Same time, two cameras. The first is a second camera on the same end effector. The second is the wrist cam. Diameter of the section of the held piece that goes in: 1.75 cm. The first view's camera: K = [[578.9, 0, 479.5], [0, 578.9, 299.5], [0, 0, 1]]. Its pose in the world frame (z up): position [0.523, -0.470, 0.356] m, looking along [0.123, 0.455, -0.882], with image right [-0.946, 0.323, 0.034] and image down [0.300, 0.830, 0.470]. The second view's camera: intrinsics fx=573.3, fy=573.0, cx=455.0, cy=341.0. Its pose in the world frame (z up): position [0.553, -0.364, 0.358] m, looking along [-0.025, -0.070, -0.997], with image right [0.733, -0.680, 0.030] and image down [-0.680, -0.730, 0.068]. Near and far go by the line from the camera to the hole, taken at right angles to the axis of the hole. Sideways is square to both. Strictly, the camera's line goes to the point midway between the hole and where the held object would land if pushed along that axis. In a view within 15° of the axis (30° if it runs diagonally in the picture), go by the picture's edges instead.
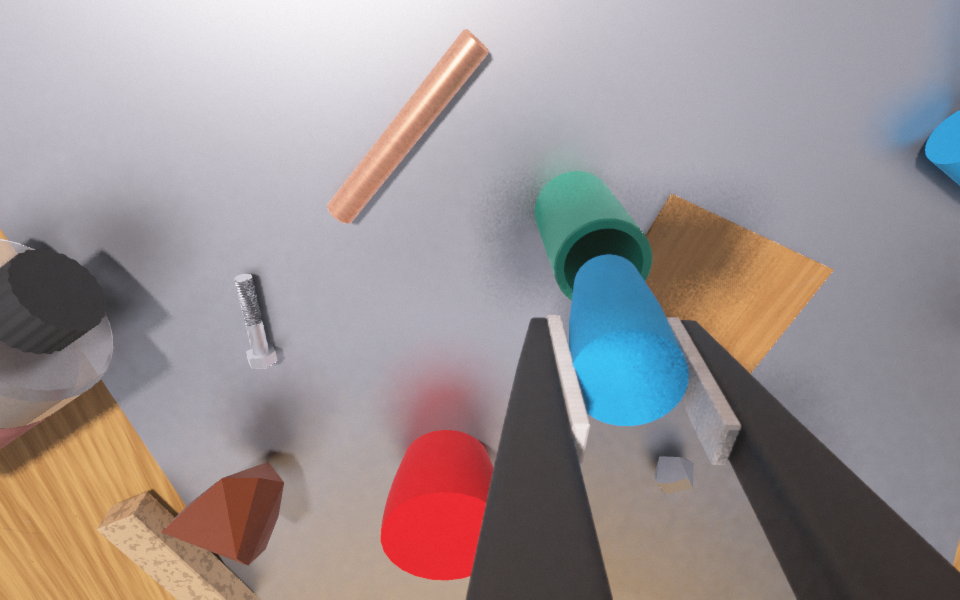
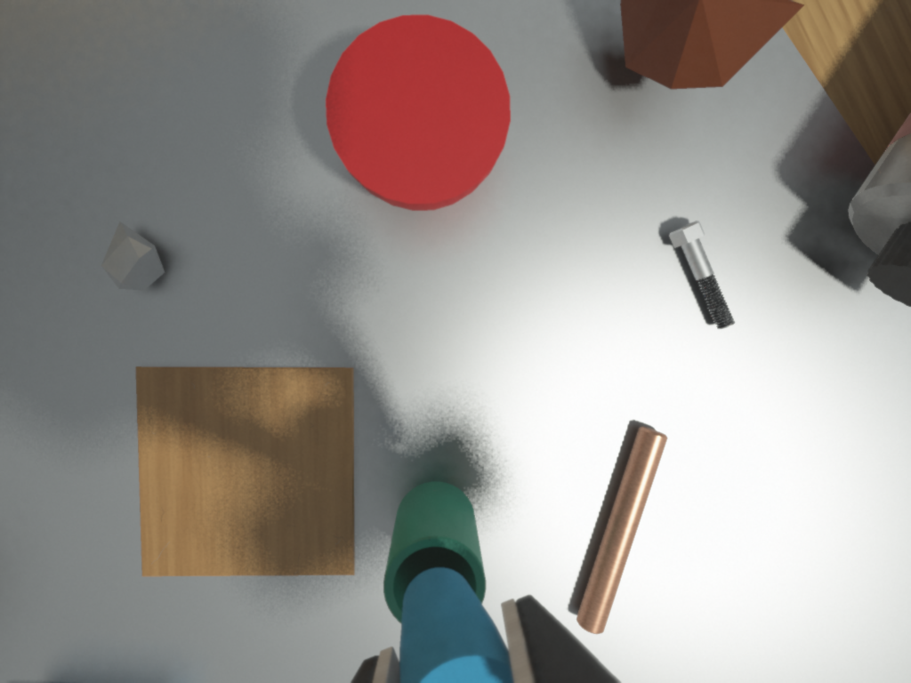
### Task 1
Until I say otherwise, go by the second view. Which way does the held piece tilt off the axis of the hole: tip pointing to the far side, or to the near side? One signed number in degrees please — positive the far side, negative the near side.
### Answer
2
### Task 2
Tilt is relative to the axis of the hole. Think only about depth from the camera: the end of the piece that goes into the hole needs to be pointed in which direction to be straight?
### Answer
Toward the camera
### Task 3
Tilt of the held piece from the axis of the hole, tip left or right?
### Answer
left
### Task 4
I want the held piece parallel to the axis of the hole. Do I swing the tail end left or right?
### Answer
left
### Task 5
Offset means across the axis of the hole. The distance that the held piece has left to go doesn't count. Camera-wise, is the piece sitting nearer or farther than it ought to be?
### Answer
nearer
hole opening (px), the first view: (603, 265)
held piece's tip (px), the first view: (607, 284)
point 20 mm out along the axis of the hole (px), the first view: (626, 308)
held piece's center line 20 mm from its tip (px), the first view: (617, 332)
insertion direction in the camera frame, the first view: [-0.03, -0.47, 0.88]
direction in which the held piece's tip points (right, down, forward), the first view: [0.10, -0.46, 0.89]
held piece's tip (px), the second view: (437, 601)
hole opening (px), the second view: (434, 586)
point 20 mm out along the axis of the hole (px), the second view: (434, 642)
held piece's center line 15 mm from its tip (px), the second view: (448, 642)
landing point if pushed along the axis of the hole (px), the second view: (437, 582)
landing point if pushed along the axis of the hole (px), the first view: (598, 268)
